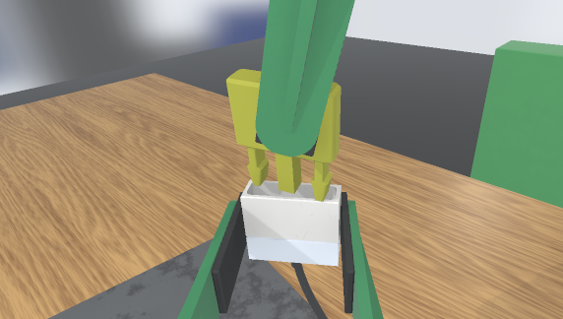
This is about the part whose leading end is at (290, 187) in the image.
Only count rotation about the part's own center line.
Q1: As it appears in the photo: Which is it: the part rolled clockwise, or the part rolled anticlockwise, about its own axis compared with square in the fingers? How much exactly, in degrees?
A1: Clockwise, 13°

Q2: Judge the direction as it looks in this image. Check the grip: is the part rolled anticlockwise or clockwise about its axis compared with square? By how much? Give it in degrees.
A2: Clockwise, 13°

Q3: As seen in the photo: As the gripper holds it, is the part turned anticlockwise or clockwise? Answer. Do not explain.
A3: Clockwise
